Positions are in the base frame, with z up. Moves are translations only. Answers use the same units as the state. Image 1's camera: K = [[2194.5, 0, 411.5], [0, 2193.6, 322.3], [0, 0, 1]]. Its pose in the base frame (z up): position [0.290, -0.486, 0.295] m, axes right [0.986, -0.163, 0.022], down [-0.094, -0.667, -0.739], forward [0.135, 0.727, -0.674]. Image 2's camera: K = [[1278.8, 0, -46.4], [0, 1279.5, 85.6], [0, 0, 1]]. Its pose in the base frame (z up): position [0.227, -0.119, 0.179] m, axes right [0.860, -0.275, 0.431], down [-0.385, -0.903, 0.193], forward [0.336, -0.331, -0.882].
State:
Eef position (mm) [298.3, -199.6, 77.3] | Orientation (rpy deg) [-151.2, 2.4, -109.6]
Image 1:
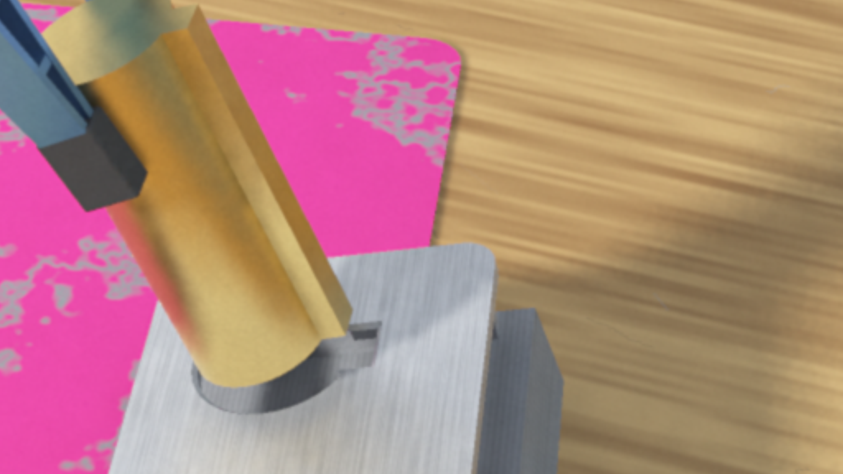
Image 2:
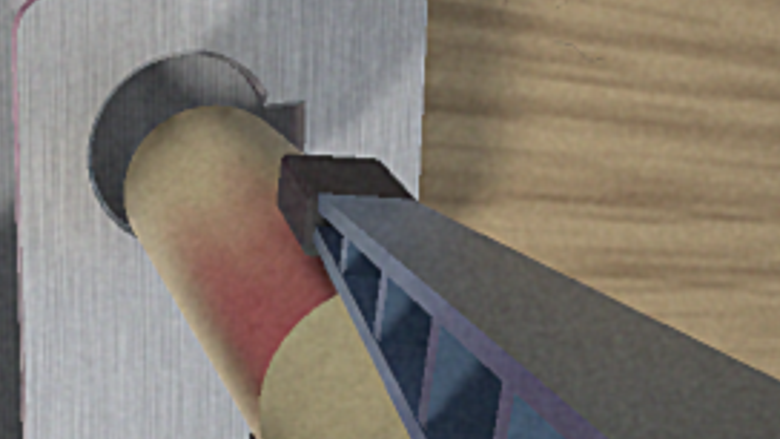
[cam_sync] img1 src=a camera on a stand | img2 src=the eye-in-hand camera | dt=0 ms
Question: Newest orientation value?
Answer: [-151.2, 2.4, -109.6]
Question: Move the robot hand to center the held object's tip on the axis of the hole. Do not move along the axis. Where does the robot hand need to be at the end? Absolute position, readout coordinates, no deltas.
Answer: [298.6, -195.7, 77.1]
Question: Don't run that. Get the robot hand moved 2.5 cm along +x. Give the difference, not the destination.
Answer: [25.0, 0.0, 0.0]
